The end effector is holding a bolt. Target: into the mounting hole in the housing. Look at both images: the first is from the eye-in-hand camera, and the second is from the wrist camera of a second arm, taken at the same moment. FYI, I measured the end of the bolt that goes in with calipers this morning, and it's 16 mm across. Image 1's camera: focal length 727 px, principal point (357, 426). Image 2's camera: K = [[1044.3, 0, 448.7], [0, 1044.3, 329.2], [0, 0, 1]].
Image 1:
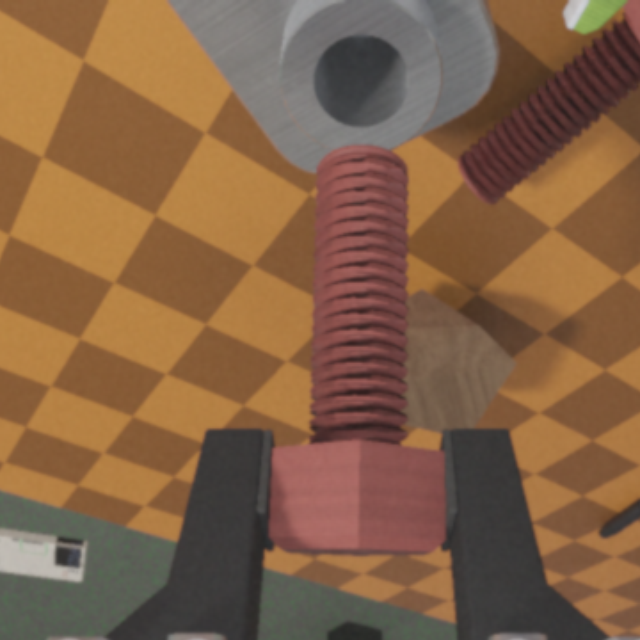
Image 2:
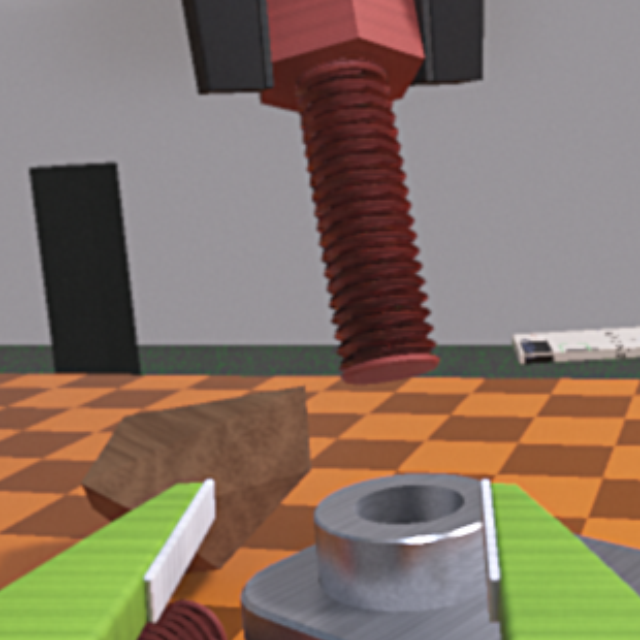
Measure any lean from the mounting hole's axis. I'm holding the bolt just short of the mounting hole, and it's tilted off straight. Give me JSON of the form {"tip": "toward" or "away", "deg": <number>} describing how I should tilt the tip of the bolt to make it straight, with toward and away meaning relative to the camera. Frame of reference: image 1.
{"tip": "away", "deg": 23.6}

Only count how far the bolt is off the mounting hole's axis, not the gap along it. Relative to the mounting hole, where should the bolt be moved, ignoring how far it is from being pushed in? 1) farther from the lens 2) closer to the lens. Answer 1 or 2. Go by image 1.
2

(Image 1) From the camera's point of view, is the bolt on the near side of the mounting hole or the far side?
The far side.

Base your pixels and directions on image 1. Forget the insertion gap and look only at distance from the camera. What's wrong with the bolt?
Too far from the camera.
